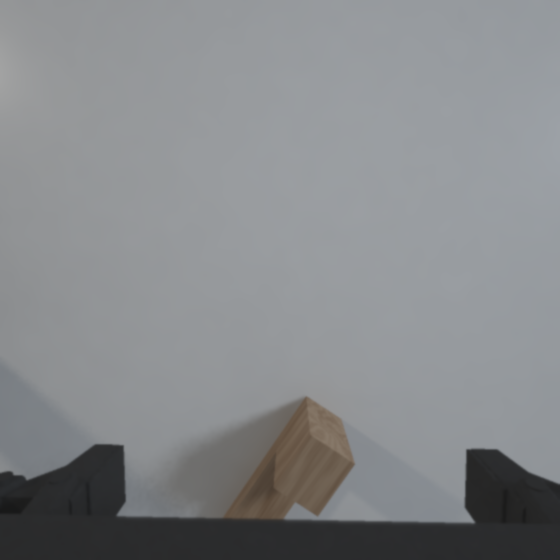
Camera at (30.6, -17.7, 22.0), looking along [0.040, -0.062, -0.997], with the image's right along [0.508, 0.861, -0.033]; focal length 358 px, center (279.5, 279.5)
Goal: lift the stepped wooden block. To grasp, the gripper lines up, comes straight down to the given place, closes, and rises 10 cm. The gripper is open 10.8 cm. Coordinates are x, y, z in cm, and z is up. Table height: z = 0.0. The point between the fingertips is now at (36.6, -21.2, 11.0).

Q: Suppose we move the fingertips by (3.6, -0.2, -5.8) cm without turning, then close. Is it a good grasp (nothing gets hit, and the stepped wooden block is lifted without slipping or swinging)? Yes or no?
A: No
